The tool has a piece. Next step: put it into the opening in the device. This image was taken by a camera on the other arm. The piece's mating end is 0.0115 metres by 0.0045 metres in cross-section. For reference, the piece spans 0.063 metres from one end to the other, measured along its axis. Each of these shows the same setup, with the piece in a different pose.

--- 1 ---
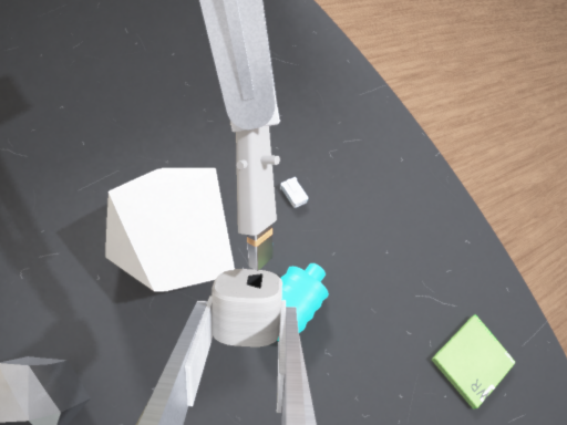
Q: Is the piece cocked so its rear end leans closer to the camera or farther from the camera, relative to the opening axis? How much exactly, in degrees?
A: 3° closer
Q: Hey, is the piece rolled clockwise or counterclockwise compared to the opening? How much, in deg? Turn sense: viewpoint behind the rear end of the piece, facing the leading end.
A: 24° clockwise
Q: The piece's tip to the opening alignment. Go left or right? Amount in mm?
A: 1.4 mm left
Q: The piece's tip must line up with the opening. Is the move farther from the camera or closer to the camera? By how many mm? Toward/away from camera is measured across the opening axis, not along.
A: 0.9 mm closer
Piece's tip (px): [259, 263]
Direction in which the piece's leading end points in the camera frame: [0.04, 0.92, 0.38]
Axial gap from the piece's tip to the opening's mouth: 5.8 mm

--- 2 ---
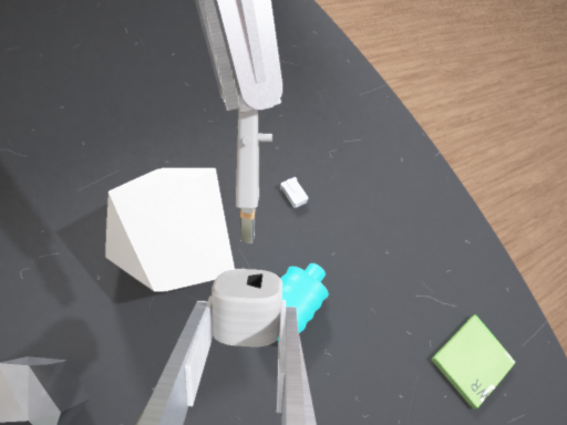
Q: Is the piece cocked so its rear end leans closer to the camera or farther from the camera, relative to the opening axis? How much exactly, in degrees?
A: 1° closer
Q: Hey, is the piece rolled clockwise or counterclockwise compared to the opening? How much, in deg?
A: 1° counterclockwise
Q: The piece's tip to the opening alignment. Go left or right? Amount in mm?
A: 2.8 mm right
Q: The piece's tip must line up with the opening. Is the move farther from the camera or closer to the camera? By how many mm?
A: 10.0 mm closer
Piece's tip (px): [247, 237]
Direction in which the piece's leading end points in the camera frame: [-0.02, 0.94, 0.35]
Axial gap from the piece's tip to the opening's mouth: 11.0 mm

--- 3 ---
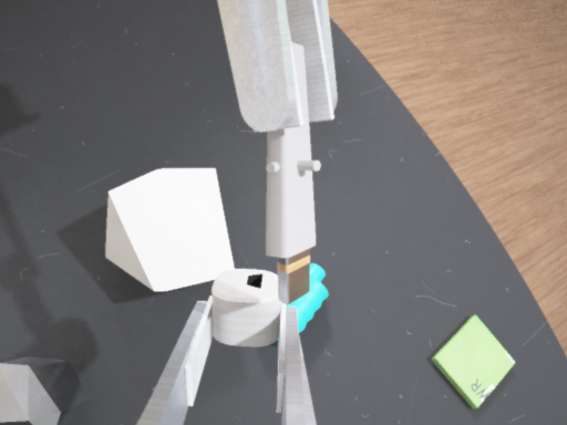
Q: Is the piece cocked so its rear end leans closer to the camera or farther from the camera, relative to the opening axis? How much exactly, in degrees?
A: 5° farther
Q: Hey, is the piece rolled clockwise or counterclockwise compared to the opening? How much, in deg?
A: 32° clockwise
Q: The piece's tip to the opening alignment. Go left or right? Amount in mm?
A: 11.1 mm left
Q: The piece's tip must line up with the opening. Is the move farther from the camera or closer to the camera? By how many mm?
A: 27.9 mm farther
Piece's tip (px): [292, 297]
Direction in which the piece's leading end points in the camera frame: [0.03, 0.97, 0.24]
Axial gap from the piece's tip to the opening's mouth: 8.3 mm

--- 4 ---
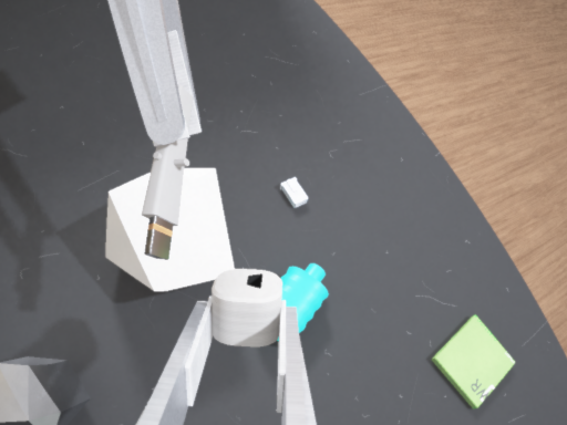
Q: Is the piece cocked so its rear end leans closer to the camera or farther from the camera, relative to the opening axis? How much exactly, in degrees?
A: 30° farther
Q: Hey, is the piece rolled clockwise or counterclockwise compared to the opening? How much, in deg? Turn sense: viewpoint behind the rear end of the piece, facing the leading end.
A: 21° clockwise
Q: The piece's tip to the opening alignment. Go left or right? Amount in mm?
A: 32.9 mm right
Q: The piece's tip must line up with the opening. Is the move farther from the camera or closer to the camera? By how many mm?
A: 10.7 mm closer
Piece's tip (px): [154, 256]
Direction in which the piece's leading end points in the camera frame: [-0.09, 0.97, -0.21]
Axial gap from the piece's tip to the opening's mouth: 4.1 mm
